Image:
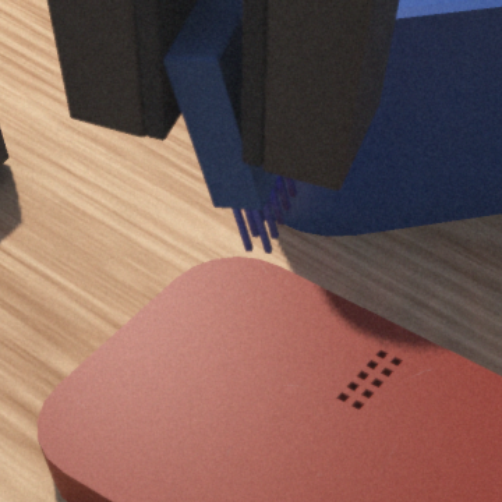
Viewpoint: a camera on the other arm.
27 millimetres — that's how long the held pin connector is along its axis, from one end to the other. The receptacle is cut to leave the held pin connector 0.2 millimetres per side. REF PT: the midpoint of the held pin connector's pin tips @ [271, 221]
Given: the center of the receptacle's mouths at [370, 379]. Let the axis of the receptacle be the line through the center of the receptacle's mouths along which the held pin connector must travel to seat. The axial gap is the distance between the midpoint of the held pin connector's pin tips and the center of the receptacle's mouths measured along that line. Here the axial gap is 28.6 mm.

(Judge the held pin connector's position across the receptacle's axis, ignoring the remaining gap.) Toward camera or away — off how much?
0.9 mm away from the camera.
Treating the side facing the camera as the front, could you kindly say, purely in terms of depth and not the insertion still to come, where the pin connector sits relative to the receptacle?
Behind it
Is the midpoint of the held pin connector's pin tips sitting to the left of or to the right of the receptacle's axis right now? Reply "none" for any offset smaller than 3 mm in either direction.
Left
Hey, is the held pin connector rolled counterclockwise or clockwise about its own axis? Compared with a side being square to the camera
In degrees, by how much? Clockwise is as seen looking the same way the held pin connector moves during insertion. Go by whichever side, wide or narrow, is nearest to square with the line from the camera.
Clockwise, 29°
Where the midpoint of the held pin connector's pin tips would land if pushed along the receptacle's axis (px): [283, 376]
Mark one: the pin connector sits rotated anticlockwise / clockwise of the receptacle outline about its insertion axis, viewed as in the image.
anticlockwise
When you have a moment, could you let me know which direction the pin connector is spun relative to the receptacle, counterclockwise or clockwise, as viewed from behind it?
Counterclockwise
